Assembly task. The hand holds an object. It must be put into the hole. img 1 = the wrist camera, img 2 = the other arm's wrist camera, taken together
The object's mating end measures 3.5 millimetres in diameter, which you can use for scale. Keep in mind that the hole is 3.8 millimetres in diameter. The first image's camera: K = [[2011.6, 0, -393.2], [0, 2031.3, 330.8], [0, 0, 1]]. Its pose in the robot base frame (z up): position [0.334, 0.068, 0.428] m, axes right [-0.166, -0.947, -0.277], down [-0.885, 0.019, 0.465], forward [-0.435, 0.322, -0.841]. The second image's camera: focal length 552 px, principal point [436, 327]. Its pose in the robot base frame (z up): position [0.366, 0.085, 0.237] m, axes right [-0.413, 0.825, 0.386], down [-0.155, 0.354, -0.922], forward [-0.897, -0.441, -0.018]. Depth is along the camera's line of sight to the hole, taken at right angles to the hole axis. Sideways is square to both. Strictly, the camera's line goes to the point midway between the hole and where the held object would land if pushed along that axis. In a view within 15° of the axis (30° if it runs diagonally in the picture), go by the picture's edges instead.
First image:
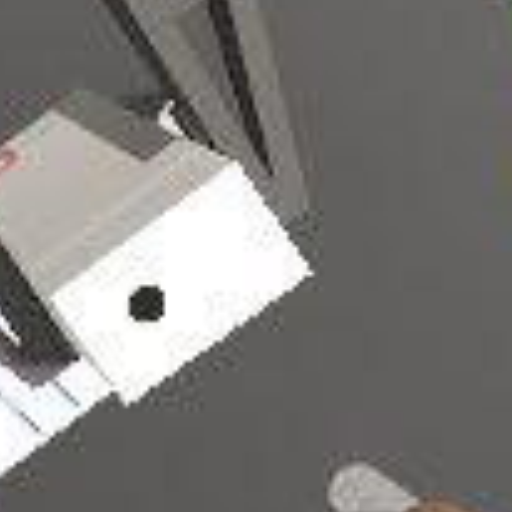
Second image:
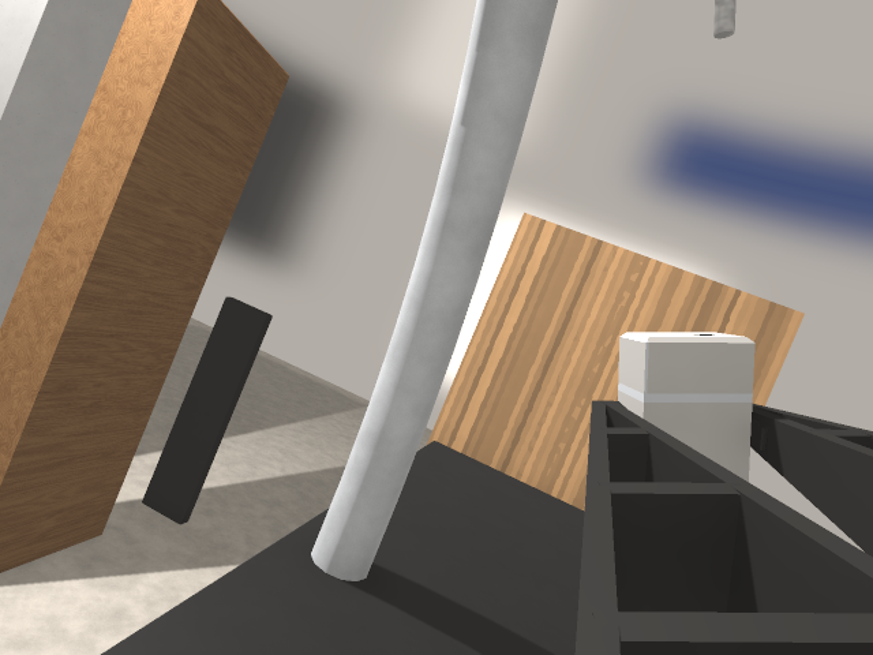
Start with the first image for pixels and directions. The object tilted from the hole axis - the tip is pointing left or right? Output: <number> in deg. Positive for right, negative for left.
0
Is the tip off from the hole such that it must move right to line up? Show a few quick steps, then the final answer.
Tip at [355, 490], hole at [146, 304]
Gap along the axis ≈ 56.5 mm
Pushed straight in, it lands at [131, 301]
Its miss has a component of 15.2 px left
Scale that way ≈ 10.67 px/mm
Offset = 15.2 / 10.67 = 1.4 mm
Final answer: yes
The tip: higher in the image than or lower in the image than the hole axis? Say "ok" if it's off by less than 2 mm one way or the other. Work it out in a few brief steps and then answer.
Tip at [355, 490], hole at [146, 304]
Gap along the axis ≈ 56.5 mm
Pushed straight in, it lands at [131, 301]
Its miss has a component of 2.5 px toward the top of the picture
Scale that way ≈ 10.56 px/mm
Offset = 2.5 / 10.56 = 0.2 mm
Final answer: ok
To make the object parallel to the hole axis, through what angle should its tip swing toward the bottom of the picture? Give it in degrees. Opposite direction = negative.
-2
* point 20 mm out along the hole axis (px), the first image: [210, 357]
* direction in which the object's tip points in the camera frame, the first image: [0.00, -0.19, 0.98]
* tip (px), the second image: [724, 34]
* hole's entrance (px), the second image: [704, 334]
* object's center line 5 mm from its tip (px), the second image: [725, 6]
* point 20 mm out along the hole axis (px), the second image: [708, 232]
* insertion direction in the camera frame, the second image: [-0.01, 1.00, 0.07]
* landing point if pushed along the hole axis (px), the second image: [711, 335]
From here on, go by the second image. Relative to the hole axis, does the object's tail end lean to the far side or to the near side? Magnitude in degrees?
near side, 2 degrees
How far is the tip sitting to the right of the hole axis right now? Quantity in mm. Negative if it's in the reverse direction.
1.4
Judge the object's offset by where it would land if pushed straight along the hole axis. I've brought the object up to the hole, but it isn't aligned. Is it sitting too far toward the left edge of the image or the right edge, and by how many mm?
The right edge, 1.4 mm
